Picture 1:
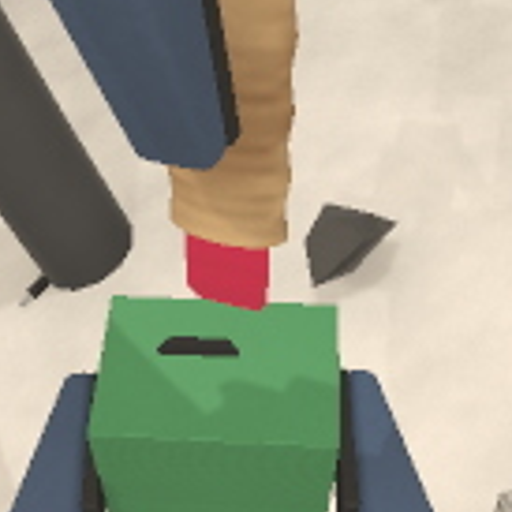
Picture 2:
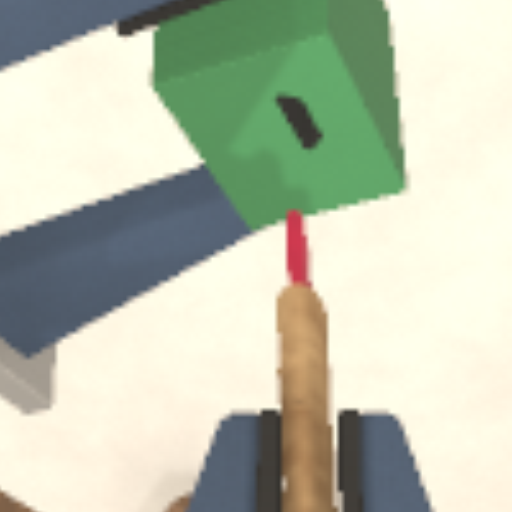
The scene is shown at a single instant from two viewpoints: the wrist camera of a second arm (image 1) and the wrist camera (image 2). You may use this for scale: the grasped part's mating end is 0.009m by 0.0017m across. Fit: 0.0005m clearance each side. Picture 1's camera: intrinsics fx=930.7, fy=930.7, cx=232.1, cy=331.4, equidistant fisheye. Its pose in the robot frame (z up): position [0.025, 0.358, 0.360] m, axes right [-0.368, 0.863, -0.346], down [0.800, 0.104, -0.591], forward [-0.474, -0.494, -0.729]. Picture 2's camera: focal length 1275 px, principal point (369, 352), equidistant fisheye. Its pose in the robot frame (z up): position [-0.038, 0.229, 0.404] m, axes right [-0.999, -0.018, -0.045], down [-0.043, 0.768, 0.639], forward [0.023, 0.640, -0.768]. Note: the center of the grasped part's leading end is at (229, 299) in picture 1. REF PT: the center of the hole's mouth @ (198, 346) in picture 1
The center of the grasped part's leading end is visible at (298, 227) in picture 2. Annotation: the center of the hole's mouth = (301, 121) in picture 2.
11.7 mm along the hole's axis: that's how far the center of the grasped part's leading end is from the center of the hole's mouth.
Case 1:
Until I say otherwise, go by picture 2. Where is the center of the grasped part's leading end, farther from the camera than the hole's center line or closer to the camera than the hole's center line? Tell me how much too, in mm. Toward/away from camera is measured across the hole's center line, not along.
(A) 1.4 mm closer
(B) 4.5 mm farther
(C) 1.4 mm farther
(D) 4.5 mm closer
B
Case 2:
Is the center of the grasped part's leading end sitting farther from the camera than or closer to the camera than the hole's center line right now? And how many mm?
farther, 4.5 mm
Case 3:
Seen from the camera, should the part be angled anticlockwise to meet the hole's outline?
Yes
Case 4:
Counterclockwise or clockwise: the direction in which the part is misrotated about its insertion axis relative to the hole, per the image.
clockwise
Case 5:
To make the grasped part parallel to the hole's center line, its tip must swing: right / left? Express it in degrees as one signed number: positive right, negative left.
0.0
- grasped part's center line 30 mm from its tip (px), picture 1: (225, 76)
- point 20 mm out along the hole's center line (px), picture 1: (191, 231)
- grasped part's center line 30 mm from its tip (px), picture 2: (308, 473)
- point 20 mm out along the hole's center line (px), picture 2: (306, 265)
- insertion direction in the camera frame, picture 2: [-0.06, -0.85, 0.52]
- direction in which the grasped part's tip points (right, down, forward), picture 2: [-0.06, -0.85, 0.52]
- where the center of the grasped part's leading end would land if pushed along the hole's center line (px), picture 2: (295, 147)
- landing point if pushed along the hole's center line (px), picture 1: (230, 362)
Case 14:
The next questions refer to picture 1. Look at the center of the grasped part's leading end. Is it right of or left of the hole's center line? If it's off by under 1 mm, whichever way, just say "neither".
right
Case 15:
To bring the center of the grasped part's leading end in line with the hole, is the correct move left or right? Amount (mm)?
left, 3.7 mm
